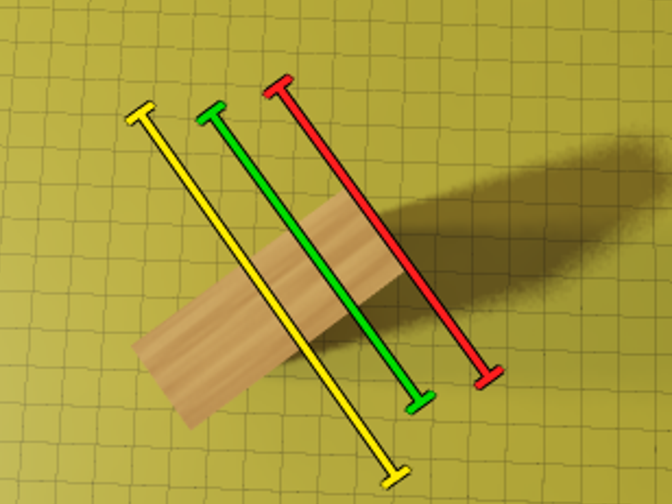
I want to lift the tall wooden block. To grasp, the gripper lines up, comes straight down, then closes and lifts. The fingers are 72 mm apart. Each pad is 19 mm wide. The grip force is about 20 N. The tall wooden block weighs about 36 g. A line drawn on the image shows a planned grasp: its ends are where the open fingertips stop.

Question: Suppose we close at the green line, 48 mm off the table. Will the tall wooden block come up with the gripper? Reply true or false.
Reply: true
